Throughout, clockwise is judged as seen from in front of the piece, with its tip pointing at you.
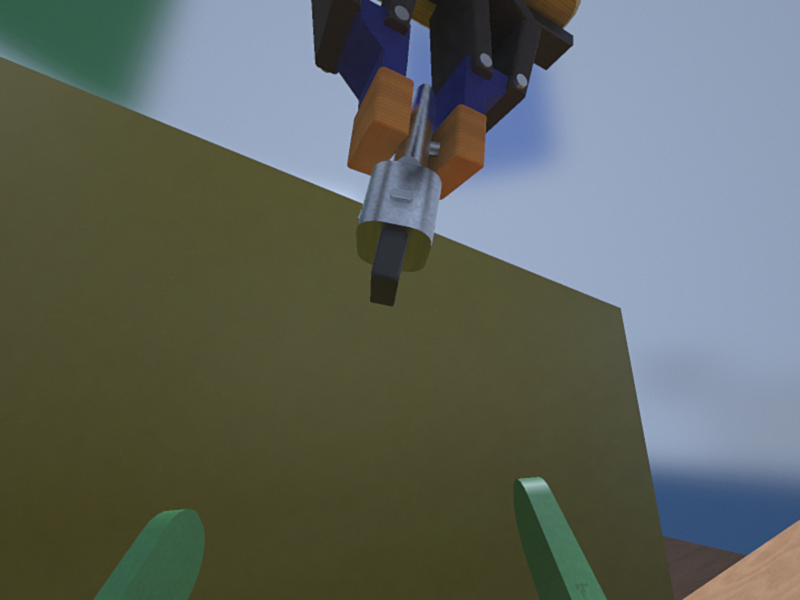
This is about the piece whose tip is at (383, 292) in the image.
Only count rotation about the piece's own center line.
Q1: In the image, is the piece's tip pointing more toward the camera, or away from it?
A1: Toward
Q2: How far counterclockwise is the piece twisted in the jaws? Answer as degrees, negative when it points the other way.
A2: 21
